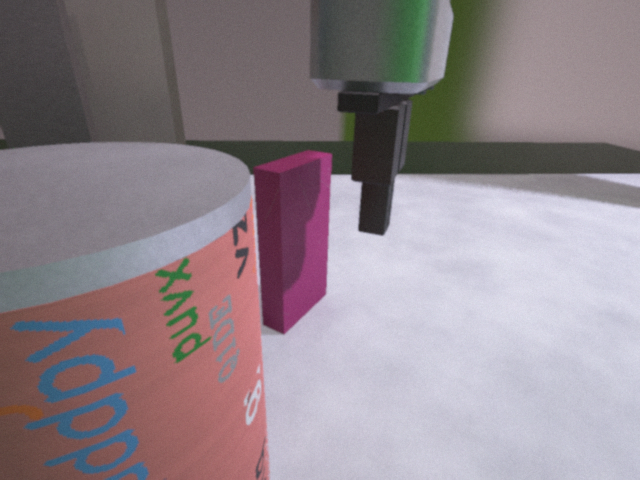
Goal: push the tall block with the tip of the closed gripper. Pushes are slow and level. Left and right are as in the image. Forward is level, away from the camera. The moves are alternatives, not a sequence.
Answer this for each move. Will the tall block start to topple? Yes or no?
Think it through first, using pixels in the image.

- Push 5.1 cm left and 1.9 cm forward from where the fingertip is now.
Center of mass: [296, 242]
Path: [373, 228] to [273, 211]
The push is 6.0 cm up, and the edge of the base is 0.9 cm past the center of mass.
Tipping takes table friction over about 0.1, and most tables have more.
Answer: Yes

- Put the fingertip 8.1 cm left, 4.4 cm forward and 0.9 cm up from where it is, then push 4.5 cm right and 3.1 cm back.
Center of mass: [296, 242]
Path: [226, 180] to [300, 200]
The push is 6.9 cm up, and the edge of the base is 0.7 cm past the center of mass.
Tipping takes table friction over about 0.1, and most tables have more.
Answer: Yes
